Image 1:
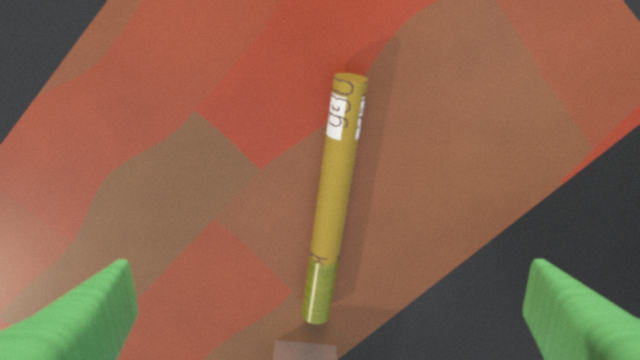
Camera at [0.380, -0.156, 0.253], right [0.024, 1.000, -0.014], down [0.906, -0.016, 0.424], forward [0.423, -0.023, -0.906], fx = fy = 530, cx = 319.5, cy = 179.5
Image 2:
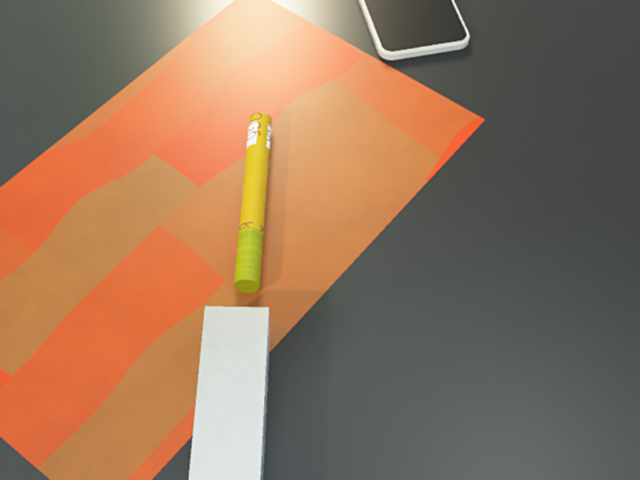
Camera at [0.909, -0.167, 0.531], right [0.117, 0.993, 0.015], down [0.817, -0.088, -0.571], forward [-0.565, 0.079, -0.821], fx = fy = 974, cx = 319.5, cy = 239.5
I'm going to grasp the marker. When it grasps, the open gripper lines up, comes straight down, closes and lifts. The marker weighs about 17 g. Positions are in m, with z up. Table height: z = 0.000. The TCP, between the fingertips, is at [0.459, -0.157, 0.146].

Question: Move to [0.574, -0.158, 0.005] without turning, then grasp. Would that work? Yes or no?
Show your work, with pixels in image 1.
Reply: Open fingertips: [247, 302] and [414, 302]
Their height above the table: 0.005 m
Way in: clear.
The fingers overlap it by 0.011 m from their tips.
Width at the pads: 0.015 m
Once gripped, the pads press on it head-on.
Weight: about 17 g
Center of mass: [331, 209], 0.064 m horizontally from the middle of where it's gripped
The pads can hold that.
Answer: Yes

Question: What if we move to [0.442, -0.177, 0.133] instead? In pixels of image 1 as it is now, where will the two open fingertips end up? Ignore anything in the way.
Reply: [62, 202] and [438, 201]

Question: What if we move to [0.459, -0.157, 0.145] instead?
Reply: [136, 283] and [524, 283]

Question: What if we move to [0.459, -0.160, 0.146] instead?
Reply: [125, 287] and [517, 287]

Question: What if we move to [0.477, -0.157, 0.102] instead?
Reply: [187, 252] and [473, 252]
